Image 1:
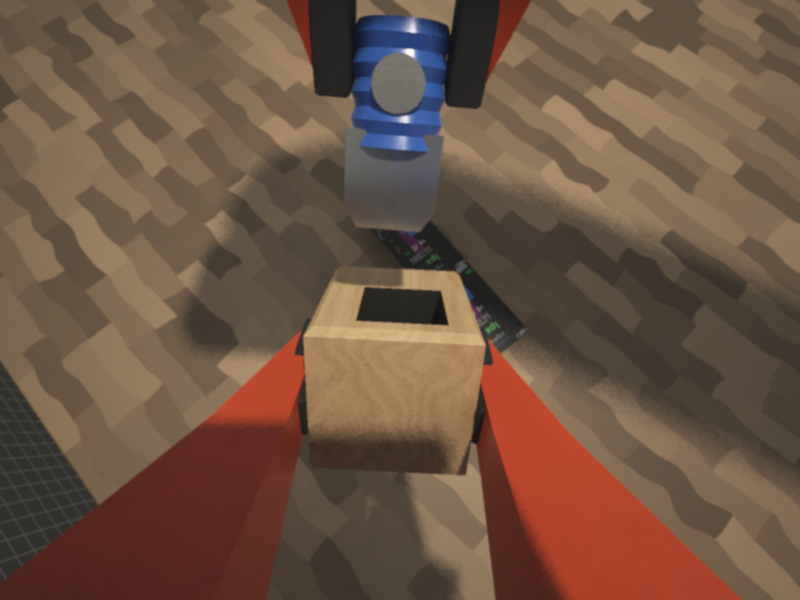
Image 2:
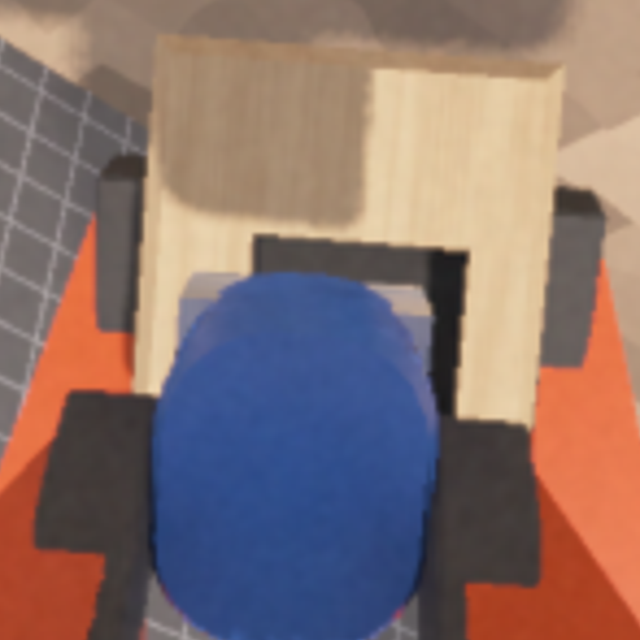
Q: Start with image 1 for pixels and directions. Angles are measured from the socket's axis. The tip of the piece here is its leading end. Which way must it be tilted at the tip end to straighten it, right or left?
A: right
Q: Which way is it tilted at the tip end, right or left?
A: left
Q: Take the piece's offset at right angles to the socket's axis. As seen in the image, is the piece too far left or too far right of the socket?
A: Too far left
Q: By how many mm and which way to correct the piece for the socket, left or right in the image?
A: 4.3 mm right
